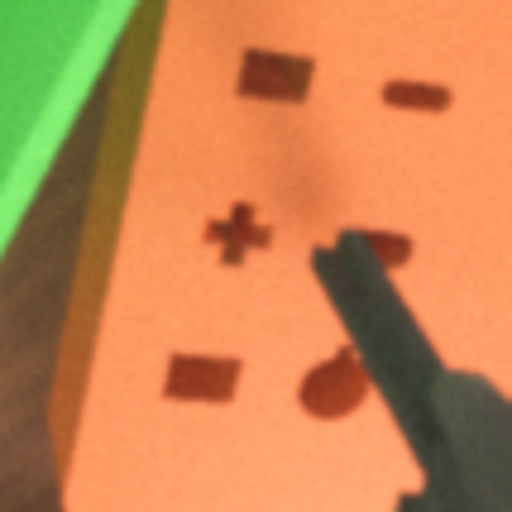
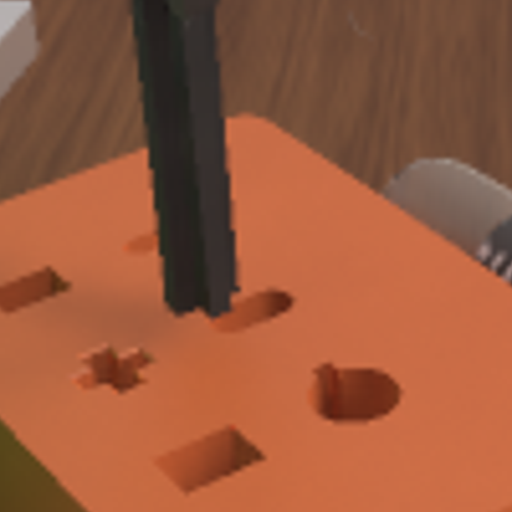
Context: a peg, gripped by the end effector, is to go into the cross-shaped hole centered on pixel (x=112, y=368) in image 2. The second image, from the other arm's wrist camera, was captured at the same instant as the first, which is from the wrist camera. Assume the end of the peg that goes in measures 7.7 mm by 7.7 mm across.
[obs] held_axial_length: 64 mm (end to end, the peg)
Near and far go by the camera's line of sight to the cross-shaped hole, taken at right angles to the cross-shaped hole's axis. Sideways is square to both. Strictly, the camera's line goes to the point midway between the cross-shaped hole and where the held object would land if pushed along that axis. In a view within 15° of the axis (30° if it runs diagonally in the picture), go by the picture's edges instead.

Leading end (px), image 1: (341, 257)
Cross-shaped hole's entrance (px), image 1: (238, 234)
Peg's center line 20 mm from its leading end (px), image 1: (393, 346)
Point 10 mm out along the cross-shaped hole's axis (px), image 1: (257, 274)
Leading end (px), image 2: (202, 299)
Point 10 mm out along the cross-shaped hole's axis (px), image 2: (100, 289)
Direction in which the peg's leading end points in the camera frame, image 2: [0.11, 0.77, 0.63]
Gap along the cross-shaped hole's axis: 4 mm
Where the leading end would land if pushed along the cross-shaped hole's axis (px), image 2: (206, 328)
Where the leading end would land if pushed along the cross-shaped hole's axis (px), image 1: (332, 243)
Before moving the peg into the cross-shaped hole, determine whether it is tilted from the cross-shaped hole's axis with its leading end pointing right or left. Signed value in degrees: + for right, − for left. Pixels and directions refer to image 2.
0
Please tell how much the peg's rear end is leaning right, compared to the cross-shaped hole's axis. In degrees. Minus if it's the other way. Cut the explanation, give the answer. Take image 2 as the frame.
0
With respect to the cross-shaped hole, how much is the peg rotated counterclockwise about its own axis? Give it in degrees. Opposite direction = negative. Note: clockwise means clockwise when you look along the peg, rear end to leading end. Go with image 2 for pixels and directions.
0
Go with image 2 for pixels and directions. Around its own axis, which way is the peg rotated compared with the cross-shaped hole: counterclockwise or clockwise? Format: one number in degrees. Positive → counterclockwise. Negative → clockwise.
0
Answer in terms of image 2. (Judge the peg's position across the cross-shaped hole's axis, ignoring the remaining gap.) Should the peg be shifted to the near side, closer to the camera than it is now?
Yes
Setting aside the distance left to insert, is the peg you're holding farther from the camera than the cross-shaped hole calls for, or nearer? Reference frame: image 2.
Farther
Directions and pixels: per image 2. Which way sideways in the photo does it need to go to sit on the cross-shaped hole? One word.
left
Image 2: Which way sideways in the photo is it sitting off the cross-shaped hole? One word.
right
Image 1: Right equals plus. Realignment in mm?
-9 mm
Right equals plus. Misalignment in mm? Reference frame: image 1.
9 mm
